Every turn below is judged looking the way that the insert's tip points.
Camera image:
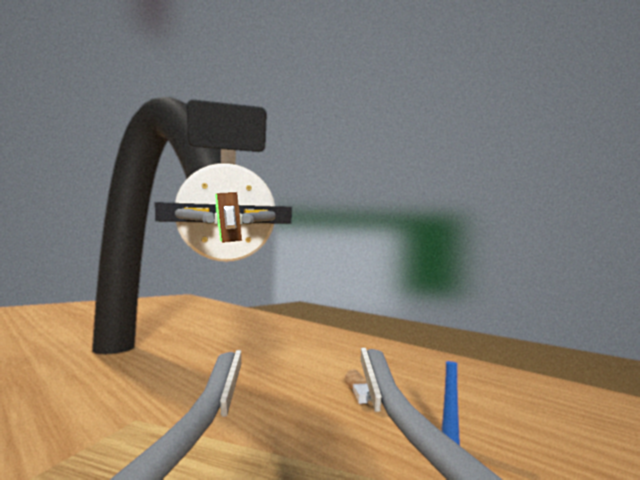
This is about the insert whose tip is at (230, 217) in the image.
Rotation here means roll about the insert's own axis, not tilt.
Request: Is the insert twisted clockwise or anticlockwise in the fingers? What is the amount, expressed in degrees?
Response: clockwise, 6 degrees
